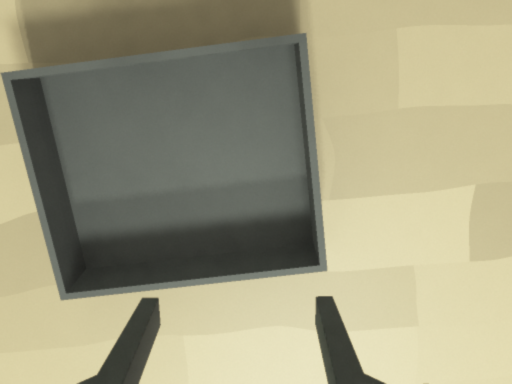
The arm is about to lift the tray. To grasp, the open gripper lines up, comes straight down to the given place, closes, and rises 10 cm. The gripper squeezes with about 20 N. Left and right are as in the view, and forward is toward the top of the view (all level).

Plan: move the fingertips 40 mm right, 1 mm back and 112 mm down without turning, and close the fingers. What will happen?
It's held firmly, and lifts cleanly.

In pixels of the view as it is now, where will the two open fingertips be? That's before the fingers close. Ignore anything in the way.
[269, 211] and [362, 211]

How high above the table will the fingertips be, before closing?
22 mm
